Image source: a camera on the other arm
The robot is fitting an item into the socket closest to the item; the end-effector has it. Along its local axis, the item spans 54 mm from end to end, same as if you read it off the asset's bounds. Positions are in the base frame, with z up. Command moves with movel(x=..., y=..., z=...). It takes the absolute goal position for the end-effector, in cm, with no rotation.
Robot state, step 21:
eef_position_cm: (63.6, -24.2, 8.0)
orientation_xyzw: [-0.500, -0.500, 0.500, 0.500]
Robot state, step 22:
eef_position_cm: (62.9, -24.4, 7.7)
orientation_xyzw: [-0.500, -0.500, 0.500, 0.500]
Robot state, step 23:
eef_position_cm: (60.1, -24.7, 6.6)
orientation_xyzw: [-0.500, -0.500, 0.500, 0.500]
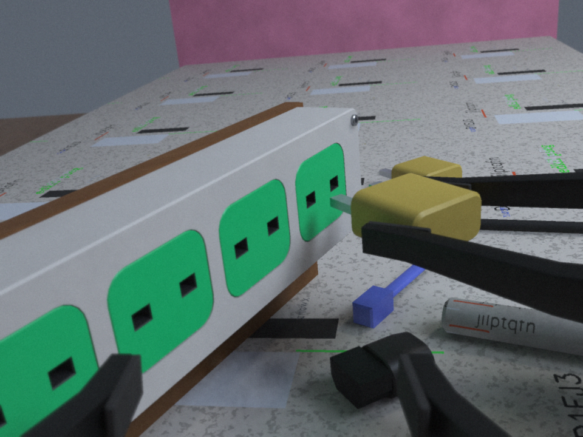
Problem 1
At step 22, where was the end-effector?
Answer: (62.9, -24.4, 7.7)
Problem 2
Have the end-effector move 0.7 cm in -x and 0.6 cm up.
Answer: movel(x=59.4, y=-24.7, z=7.2)
